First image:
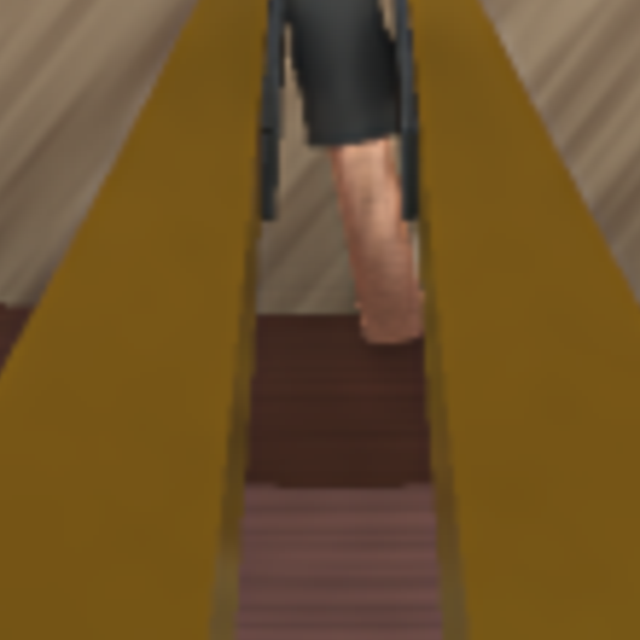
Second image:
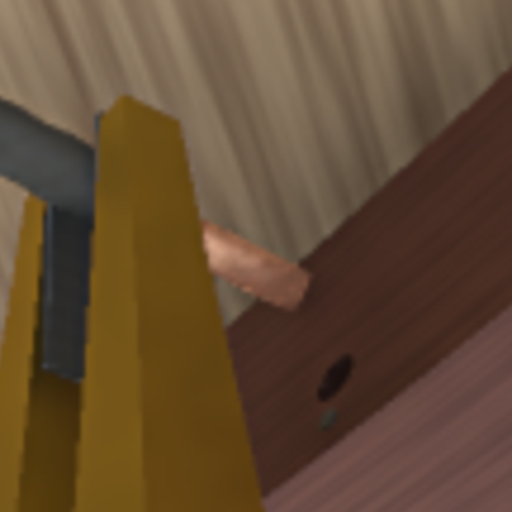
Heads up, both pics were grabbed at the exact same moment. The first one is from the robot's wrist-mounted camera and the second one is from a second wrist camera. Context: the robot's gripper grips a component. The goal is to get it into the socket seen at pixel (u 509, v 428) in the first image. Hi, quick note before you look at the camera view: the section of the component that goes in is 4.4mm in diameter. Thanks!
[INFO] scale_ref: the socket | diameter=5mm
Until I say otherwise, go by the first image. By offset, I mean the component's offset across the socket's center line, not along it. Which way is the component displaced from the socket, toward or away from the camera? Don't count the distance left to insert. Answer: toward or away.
away
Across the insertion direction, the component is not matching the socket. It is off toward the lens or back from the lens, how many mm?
Back from the lens, 15.7 mm.
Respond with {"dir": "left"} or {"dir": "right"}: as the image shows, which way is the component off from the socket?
{"dir": "left"}
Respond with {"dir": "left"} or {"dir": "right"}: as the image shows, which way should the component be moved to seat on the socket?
{"dir": "right"}
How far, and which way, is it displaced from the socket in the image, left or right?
7.5 mm left
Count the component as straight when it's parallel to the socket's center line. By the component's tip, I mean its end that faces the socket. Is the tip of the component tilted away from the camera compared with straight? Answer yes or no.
no
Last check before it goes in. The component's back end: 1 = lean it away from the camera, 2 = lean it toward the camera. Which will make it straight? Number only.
2
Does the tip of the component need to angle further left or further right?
Further left
